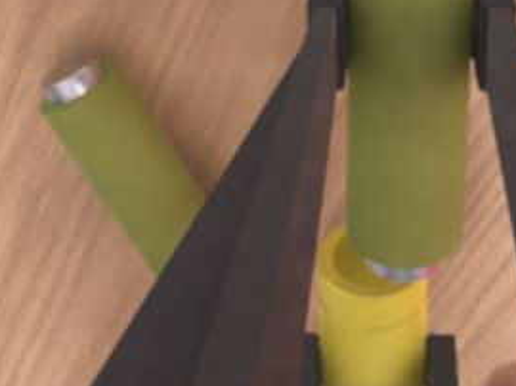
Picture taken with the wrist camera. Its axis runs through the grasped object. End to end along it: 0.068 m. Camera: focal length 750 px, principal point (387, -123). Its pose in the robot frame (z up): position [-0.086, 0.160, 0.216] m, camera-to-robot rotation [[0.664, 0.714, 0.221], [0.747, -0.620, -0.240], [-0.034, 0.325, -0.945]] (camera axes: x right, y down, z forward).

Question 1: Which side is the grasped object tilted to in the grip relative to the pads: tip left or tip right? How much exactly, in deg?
Left, 1°
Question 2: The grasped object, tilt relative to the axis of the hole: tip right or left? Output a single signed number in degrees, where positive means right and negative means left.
-1
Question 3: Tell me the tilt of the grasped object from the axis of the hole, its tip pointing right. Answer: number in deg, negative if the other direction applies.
-1
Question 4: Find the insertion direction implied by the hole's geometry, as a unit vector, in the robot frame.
[0.75, -0.66, 0.06]
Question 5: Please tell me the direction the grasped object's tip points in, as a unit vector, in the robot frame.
[0.73, -0.67, 0.14]
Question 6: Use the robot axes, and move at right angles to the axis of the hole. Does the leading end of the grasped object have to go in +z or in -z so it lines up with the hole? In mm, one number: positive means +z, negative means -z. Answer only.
-7.6
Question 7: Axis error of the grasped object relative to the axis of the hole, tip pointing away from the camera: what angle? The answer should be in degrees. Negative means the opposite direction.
-4
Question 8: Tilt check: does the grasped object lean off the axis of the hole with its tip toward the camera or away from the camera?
Toward
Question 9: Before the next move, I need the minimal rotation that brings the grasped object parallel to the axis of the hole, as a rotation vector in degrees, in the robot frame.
[3, 3, 1]
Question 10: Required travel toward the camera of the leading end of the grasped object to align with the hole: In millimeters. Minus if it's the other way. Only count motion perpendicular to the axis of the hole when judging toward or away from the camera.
-7.8
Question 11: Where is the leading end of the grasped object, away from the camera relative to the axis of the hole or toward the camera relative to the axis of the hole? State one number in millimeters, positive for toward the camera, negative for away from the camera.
7.8
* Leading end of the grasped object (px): (403, 254)
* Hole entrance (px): (372, 254)
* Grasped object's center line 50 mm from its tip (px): (410, 14)
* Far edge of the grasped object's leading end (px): (402, 228)
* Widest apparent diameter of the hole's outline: 80 px
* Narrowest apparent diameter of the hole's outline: 60 px
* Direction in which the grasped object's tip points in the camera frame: [-0.02, 0.98, 0.19]
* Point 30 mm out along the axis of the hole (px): (371, 130)
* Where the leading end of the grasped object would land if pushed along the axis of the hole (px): (403, 284)
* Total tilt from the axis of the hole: 4°
